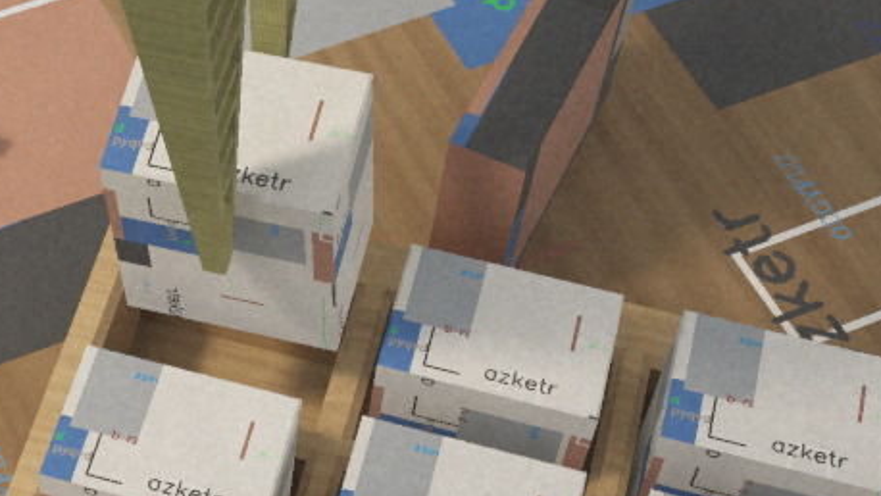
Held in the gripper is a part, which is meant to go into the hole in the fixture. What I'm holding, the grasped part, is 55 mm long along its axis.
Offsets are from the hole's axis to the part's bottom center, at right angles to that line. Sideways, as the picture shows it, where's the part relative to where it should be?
Too far right

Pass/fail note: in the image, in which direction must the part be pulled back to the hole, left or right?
Left

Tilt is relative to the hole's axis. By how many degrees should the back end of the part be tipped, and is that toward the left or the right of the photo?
5°, toward the right.

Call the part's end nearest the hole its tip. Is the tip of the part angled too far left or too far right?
Too far right

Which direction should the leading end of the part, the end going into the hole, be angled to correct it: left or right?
left

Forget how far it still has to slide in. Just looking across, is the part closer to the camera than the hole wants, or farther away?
farther away

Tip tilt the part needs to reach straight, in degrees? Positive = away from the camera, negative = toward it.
-7°

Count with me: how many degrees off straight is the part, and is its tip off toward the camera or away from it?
7 degrees, away from the camera.
